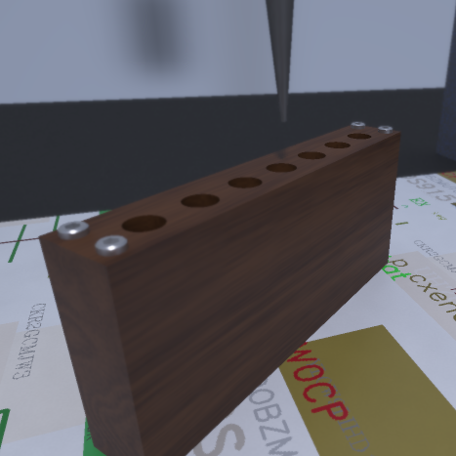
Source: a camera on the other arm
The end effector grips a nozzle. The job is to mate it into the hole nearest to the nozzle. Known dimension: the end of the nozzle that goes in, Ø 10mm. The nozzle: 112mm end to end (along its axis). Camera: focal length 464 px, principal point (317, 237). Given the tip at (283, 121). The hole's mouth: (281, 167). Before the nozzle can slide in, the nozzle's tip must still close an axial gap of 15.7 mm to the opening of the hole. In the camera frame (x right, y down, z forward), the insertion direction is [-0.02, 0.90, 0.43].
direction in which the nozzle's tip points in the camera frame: [0.00, 0.91, 0.42]
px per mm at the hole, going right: 2.9
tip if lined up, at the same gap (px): (281, 121)
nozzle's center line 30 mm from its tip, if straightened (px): (282, 21)
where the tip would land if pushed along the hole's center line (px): (284, 167)
